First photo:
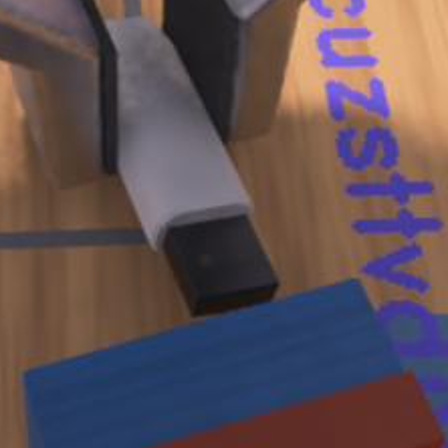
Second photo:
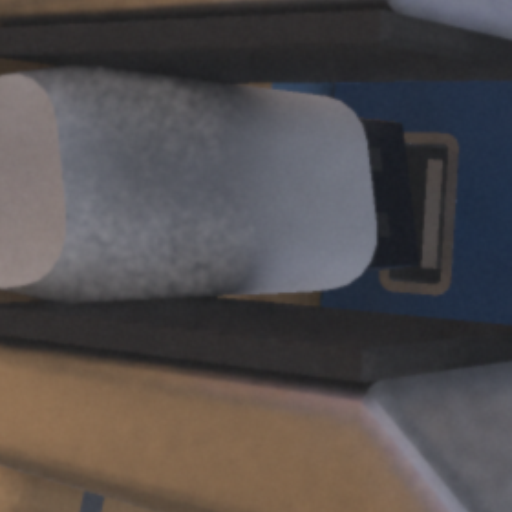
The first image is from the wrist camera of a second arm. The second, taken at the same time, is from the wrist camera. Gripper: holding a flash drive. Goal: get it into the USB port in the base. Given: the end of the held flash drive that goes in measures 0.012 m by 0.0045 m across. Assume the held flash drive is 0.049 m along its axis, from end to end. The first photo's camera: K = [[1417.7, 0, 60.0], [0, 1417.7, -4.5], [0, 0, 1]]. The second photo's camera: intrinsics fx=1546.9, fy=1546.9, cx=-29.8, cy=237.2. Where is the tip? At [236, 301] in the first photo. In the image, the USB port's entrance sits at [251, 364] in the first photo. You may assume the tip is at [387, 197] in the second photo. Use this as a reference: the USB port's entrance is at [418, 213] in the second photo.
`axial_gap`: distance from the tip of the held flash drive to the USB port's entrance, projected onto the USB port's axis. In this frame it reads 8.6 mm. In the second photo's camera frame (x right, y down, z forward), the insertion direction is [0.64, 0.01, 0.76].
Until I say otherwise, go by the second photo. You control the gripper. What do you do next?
Roll the flash drive 10° clockwise, as seen from its back end. Move the flash drive 1 mm down in the image and 1 mm away from the camera. Then guide it straight in.

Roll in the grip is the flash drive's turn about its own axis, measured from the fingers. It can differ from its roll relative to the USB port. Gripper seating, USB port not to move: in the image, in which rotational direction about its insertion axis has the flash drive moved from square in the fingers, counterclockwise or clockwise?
Counterclockwise

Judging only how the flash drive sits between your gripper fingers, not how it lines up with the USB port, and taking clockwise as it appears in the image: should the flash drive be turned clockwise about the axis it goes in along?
Yes

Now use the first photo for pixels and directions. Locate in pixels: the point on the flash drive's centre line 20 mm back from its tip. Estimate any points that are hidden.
[182, 184]

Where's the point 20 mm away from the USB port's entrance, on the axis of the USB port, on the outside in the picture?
[198, 236]

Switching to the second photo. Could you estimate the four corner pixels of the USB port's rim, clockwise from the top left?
[396, 142], [449, 143], [440, 284], [388, 280]

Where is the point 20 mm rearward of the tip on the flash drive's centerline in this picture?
[260, 192]

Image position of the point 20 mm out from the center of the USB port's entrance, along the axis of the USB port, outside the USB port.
[310, 206]

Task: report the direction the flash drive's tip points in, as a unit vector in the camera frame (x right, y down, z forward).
[0.67, 0.00, 0.74]

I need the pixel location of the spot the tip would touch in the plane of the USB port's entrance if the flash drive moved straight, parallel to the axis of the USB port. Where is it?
[430, 200]

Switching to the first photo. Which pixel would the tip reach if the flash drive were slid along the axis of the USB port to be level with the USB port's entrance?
[260, 358]

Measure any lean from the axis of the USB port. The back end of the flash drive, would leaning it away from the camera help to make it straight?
No
